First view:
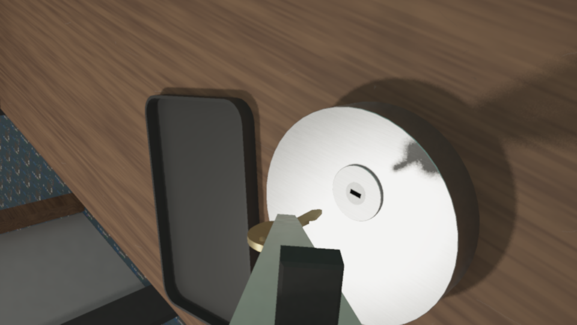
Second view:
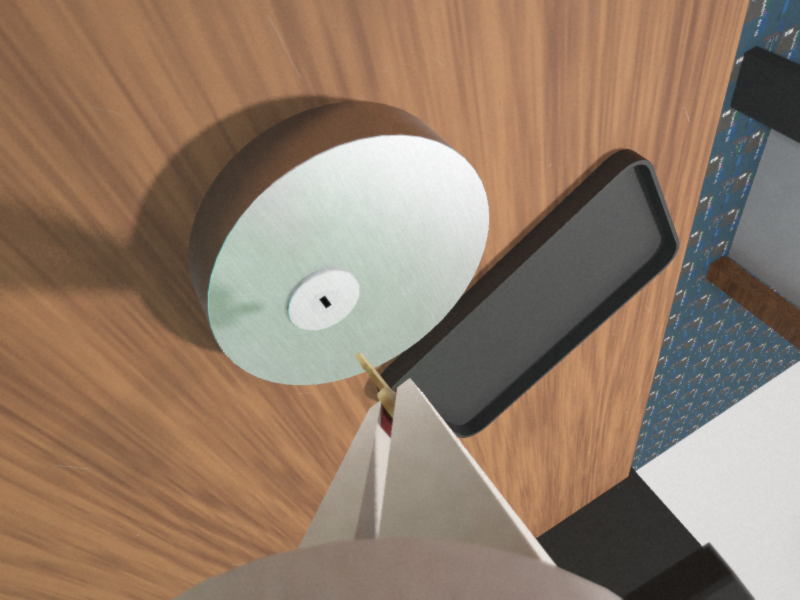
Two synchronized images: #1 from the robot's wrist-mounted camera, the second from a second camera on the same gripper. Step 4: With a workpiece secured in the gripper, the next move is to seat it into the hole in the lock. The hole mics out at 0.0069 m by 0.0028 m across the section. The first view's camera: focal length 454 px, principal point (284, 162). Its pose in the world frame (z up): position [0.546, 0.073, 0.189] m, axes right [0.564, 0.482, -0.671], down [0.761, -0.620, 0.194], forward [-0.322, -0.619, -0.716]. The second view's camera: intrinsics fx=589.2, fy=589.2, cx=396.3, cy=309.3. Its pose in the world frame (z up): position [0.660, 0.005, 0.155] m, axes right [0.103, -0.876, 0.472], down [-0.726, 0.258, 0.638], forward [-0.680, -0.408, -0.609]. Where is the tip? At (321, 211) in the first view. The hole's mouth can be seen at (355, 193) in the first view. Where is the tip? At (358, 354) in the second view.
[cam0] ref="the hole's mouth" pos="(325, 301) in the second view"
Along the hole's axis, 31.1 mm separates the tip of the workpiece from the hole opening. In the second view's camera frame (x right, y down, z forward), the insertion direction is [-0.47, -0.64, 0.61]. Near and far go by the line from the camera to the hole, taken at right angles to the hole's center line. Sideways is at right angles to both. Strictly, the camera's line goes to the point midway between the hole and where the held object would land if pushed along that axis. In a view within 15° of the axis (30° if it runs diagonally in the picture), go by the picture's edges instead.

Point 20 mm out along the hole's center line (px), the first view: (332, 203)
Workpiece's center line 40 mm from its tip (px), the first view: (258, 244)
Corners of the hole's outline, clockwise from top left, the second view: (318, 299), (324, 295), (331, 304), (325, 308)
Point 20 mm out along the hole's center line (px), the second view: (346, 336)
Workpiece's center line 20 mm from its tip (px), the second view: (387, 392)
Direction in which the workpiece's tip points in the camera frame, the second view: [-0.54, -0.59, 0.60]
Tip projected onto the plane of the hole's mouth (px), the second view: (323, 299)
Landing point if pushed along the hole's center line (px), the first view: (358, 194)
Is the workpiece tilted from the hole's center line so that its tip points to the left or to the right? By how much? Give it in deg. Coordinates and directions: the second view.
Left, 5 deg
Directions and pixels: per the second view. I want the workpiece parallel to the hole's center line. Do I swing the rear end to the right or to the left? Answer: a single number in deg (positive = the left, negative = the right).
5
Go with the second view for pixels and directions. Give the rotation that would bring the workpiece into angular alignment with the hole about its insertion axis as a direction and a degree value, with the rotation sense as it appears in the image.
clockwise 11 deg
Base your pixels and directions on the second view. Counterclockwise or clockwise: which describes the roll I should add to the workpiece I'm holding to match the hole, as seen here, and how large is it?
Clockwise, 11°.
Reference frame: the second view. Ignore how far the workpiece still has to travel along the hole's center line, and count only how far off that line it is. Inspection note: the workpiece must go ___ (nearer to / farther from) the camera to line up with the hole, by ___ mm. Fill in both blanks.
Farther from, 1.7 mm
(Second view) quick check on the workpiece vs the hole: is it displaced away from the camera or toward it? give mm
toward the camera, 1.7 mm
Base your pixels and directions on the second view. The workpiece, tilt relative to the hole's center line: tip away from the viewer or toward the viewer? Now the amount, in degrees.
0 deg
